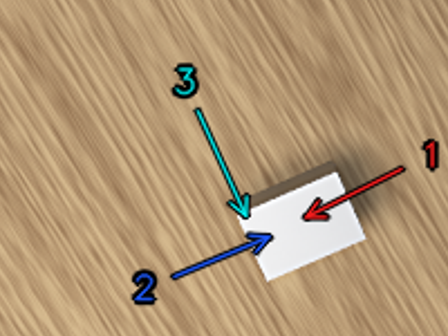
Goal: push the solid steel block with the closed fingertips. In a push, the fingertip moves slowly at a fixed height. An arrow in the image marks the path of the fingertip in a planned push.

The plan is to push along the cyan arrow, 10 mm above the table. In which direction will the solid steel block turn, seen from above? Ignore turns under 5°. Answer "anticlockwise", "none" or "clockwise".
anticlockwise
